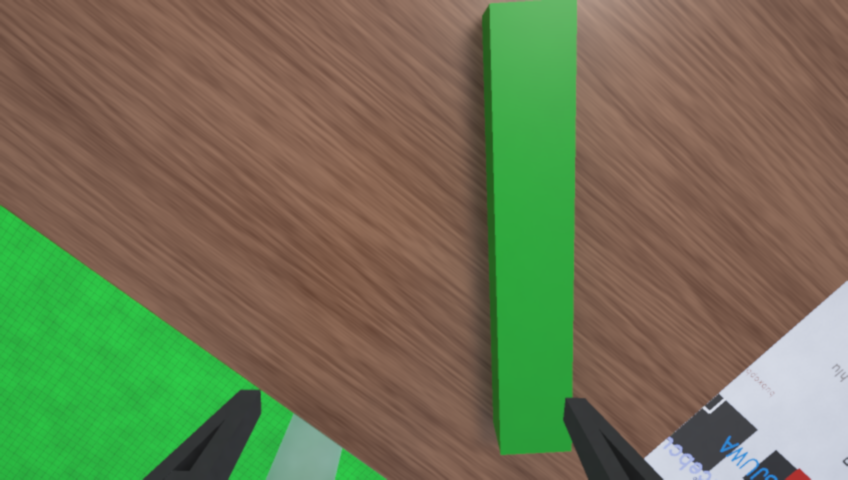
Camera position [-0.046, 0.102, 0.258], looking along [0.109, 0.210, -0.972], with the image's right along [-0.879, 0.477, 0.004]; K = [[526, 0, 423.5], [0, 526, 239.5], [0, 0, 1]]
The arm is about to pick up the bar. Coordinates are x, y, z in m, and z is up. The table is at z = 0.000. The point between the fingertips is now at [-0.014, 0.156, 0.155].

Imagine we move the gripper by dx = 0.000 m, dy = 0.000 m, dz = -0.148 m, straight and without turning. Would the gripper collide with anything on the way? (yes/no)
yes

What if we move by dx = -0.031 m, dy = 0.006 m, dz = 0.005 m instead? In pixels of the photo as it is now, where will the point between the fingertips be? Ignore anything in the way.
[560, 373]

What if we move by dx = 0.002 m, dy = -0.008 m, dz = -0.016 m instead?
[390, 349]
